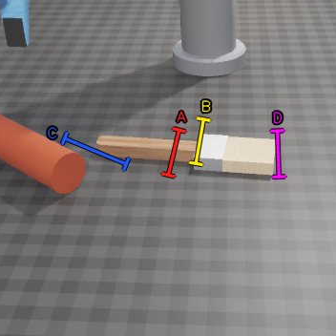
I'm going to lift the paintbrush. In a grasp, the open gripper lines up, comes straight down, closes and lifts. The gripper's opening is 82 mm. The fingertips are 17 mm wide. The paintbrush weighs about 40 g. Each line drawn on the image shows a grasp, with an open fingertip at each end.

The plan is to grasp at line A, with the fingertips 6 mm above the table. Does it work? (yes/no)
yes
